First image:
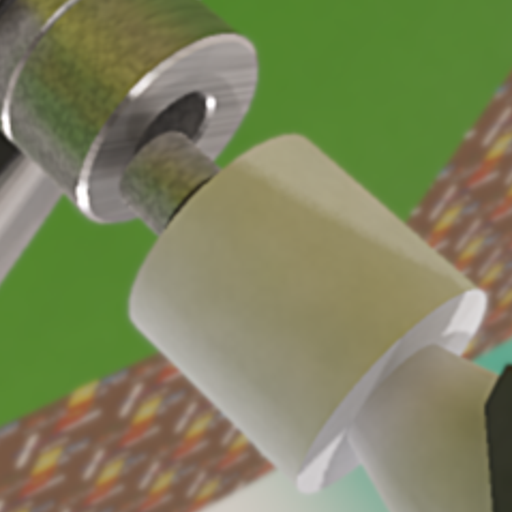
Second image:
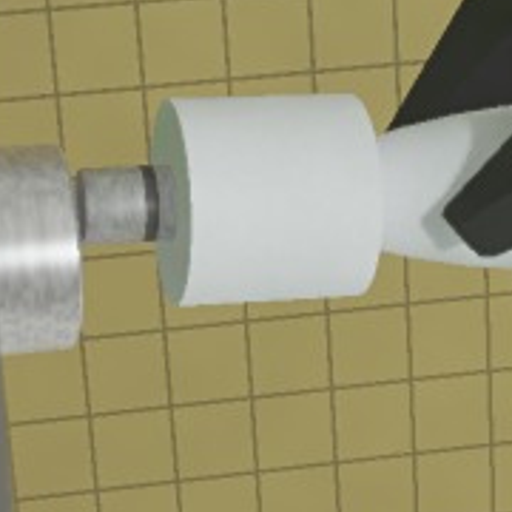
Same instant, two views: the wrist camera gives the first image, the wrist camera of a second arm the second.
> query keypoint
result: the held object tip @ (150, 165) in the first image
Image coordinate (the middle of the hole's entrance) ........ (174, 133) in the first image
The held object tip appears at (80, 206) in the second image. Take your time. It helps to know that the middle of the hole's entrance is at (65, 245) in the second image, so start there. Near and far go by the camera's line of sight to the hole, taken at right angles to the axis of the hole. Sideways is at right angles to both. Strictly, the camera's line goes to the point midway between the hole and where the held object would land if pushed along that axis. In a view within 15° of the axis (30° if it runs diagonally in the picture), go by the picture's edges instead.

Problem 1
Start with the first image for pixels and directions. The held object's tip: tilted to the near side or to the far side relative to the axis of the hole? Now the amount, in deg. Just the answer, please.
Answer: Near side, 2 degrees

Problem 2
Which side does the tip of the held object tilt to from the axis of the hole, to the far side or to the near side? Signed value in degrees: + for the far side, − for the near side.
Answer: -2

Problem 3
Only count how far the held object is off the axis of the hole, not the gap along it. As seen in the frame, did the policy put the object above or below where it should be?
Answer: Below

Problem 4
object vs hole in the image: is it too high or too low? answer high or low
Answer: low

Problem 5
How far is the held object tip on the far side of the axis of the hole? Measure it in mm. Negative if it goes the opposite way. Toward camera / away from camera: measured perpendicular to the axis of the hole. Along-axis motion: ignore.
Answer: -2.1

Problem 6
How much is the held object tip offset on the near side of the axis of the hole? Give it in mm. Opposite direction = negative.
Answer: 2.1
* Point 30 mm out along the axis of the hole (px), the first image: (467, 406)
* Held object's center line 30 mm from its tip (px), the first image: (452, 448)
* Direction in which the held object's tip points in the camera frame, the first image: [-0.66, -0.60, 0.46]
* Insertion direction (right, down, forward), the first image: [-0.65, -0.59, 0.49]
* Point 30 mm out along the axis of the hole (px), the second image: (388, 219)
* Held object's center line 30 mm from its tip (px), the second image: (407, 192)
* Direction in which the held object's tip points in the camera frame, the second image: [-0.97, 0.05, -0.25]
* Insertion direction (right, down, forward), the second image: [-0.96, 0.08, -0.26]
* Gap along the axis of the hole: 1.4 mm
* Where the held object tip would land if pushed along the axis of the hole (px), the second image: (64, 207)
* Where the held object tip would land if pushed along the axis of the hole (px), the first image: (138, 153)
